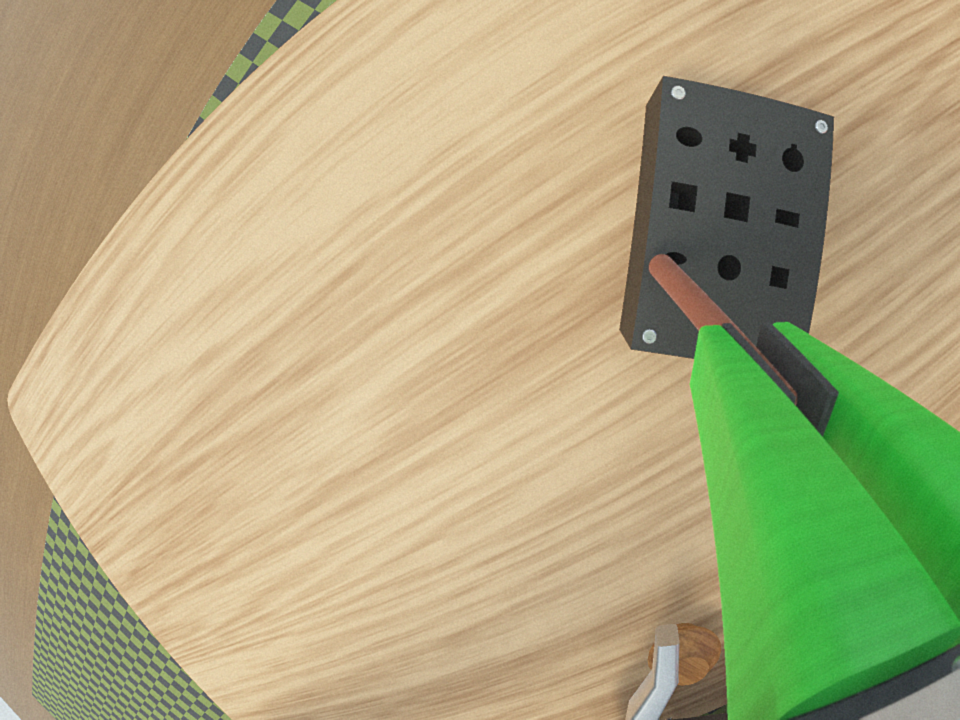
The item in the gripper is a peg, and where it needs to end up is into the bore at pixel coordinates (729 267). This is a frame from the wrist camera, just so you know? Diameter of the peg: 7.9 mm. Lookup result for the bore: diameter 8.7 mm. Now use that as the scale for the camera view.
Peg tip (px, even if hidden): (659, 265)
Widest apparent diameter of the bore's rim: 26 px
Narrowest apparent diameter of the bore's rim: 24 px
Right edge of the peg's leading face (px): (668, 264)
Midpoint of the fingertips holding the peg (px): (739, 352)
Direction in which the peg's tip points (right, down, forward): [-0.03, -0.51, 0.86]
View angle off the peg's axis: 29°
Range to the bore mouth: 18.2 cm
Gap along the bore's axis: 7.8 mm
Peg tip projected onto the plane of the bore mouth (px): (655, 263)
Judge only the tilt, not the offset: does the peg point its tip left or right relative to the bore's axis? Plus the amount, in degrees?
Left, 11°
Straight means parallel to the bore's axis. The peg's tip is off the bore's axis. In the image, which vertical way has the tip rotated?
Up
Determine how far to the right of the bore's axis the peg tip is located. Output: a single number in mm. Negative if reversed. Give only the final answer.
-25.7
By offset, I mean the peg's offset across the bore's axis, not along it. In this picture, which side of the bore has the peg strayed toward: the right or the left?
It has strayed toward the left.
